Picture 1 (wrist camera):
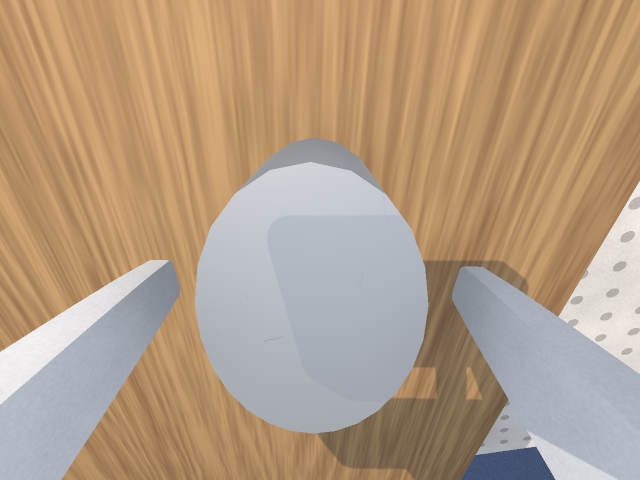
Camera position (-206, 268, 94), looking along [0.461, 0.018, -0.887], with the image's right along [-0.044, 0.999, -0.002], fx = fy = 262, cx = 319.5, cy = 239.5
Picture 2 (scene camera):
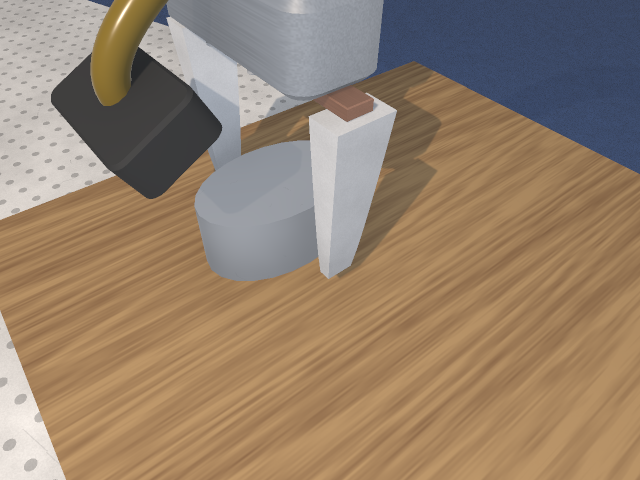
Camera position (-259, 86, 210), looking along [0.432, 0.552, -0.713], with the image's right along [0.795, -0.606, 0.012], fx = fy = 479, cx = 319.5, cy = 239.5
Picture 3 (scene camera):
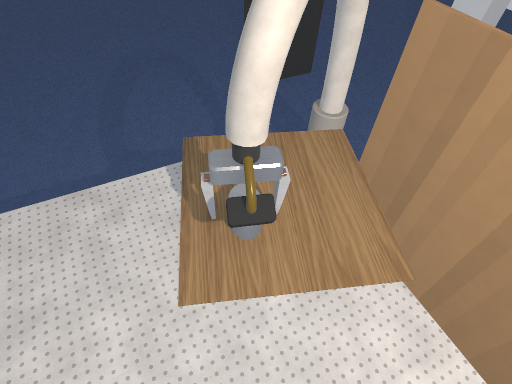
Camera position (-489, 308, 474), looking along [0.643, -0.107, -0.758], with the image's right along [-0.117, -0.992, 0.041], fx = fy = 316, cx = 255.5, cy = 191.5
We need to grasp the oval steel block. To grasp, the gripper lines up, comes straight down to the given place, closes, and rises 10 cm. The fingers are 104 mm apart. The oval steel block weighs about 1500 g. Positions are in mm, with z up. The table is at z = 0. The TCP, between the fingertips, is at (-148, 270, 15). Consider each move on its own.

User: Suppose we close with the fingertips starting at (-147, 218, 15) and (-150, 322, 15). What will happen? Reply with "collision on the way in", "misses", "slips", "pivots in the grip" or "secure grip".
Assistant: secure grip

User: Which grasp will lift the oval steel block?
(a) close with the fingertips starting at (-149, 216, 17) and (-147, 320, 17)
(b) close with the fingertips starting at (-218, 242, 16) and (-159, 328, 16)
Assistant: (a)

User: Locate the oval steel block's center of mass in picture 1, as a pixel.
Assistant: (313, 290)

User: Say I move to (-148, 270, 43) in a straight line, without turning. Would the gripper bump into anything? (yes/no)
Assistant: no

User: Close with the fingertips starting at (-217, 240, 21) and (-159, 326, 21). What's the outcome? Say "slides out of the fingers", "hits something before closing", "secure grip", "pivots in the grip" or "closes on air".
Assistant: slides out of the fingers

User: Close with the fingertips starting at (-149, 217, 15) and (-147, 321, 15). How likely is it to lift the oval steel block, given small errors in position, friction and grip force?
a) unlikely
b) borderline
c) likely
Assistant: c

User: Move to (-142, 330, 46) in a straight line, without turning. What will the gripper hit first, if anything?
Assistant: The oval steel block

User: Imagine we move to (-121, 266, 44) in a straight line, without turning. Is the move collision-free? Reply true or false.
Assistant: true

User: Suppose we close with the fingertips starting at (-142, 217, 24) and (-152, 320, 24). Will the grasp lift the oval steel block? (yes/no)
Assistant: yes

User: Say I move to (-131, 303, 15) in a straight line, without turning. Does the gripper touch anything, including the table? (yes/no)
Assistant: yes

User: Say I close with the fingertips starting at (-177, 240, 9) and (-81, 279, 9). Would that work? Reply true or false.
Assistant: false

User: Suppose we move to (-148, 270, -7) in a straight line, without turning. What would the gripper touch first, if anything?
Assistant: The table
